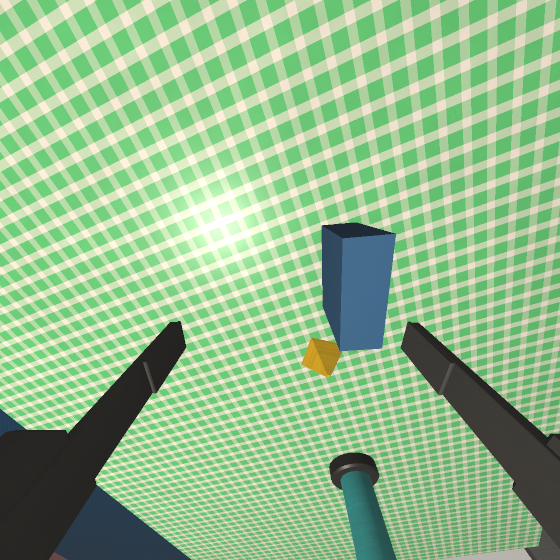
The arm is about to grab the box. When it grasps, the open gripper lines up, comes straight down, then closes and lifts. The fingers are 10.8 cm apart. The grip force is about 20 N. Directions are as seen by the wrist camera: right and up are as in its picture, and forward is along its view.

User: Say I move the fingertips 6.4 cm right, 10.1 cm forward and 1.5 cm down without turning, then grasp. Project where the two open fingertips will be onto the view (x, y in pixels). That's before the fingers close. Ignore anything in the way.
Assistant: (296, 322) and (405, 322)

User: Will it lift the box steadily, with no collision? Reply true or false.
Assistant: true

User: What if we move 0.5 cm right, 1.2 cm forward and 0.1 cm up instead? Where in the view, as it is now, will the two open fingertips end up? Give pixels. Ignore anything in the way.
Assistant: (203, 326) and (399, 326)

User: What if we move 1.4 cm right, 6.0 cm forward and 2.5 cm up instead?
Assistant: (237, 282) and (373, 282)

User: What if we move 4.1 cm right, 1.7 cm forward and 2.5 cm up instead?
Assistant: (269, 283) and (457, 283)

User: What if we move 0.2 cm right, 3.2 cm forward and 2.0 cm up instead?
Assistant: (210, 290) and (376, 290)

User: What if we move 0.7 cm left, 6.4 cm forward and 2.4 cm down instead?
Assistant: (213, 342) and (346, 343)

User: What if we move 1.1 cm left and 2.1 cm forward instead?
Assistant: (182, 325) and (364, 325)

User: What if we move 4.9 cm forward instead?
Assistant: (215, 316) and (362, 316)

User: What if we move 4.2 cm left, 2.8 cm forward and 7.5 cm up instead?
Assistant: (139, 203) and (310, 203)
